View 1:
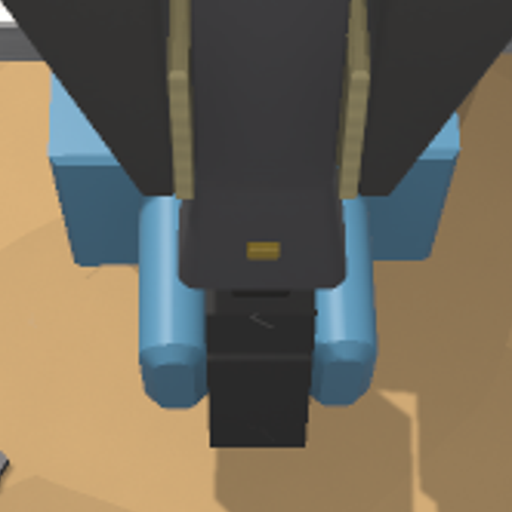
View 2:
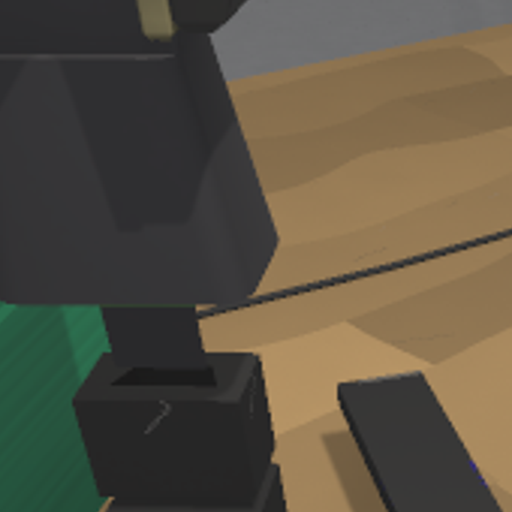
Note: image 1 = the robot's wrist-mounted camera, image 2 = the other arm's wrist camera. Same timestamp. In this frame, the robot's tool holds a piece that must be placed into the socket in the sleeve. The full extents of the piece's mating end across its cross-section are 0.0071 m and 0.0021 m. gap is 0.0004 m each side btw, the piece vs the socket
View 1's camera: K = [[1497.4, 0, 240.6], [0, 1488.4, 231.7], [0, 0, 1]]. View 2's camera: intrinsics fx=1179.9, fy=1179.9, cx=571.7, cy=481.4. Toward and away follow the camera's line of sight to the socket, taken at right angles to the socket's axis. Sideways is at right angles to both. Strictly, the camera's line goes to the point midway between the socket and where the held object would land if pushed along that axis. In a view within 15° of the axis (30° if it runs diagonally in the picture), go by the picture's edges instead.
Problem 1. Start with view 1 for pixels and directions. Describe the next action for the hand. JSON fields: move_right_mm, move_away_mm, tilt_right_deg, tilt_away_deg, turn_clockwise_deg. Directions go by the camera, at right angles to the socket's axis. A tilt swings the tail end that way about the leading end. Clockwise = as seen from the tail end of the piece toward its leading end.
{"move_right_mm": 0.0, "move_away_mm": 0.0, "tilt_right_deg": 0, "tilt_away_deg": 0, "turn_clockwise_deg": 0}
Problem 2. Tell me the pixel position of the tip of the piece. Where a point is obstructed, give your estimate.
(260, 280)
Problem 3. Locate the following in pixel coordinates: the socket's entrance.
(260, 286)
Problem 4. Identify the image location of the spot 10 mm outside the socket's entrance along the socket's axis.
(261, 238)
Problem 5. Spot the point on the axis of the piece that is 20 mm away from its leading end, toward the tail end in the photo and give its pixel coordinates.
(263, 176)
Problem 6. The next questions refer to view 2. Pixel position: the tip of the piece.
(165, 361)
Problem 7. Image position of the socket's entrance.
(168, 375)
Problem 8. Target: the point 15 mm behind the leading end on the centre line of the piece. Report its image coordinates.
(122, 174)
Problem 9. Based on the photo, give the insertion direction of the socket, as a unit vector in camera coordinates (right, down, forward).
[0.00, 0.81, 0.59]
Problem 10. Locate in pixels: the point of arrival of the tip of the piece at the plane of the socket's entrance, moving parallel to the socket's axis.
(169, 375)
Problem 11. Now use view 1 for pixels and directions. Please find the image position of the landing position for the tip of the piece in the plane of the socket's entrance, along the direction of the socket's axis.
(260, 286)
